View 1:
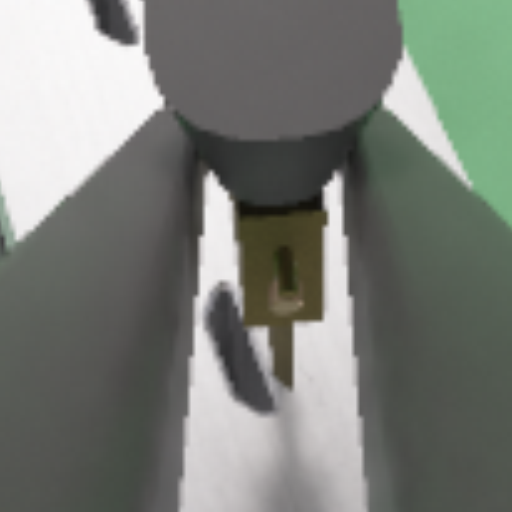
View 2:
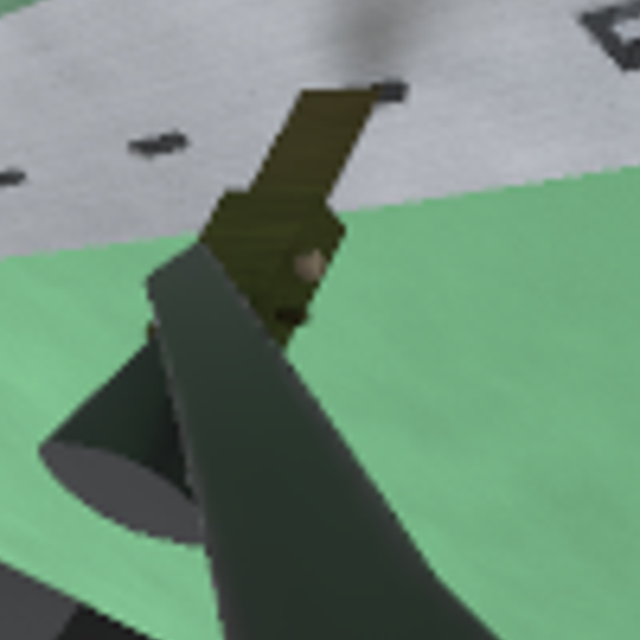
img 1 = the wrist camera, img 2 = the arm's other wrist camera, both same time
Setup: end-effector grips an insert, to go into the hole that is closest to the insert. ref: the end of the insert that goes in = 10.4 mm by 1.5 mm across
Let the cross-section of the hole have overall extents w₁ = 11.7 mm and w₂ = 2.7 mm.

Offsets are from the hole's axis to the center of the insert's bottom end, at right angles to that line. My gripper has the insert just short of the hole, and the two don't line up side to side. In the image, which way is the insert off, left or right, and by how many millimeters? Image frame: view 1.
Right, 3.1 mm

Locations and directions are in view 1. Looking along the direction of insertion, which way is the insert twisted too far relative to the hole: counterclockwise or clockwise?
clockwise

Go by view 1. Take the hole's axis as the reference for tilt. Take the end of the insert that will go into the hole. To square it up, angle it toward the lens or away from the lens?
Toward the lens

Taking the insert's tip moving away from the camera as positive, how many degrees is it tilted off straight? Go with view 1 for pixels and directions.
4°
